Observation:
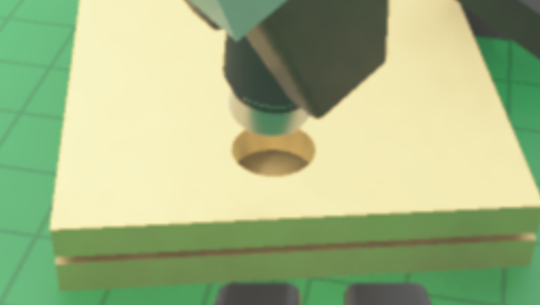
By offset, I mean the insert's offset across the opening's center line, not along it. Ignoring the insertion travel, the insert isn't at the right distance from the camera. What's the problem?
It's too close to the camera.
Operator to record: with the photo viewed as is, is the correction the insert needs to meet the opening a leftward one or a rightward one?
Rightward
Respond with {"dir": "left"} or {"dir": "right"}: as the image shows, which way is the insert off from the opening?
{"dir": "left"}
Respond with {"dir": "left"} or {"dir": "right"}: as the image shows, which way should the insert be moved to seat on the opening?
{"dir": "right"}
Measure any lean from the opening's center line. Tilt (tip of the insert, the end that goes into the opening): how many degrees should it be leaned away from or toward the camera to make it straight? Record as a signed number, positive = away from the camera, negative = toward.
-5.5°
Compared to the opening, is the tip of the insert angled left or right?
Left.
